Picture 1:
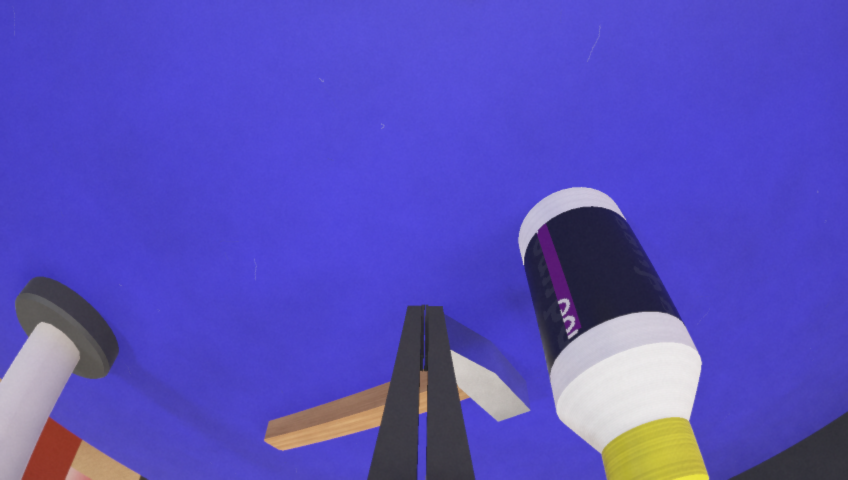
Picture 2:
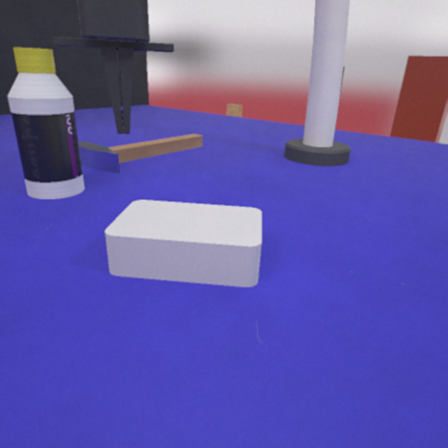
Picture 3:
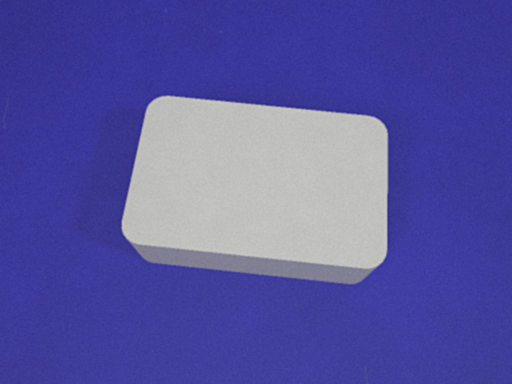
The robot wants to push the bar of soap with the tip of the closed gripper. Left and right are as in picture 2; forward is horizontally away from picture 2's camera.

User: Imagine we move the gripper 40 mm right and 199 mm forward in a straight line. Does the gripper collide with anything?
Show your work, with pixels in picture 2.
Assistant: Path of the gripper's tip: [123, 133] to [187, 111]
Height above the table: 53 mm to 53 mm
Nothing is in the way.
Answer: No
